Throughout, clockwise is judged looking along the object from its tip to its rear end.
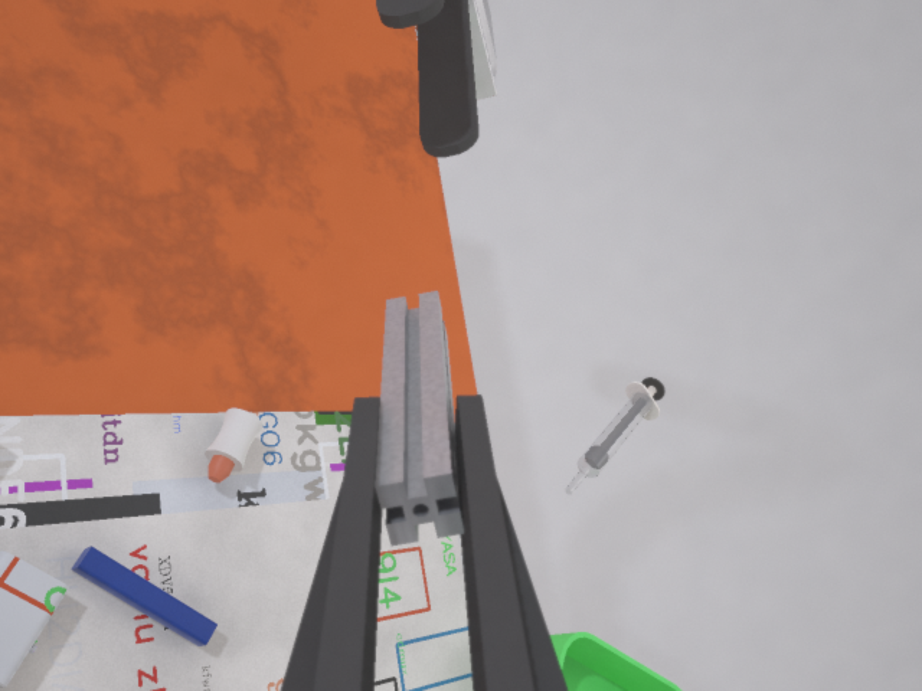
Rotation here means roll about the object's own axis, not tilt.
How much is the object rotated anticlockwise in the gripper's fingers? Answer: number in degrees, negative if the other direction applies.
-10
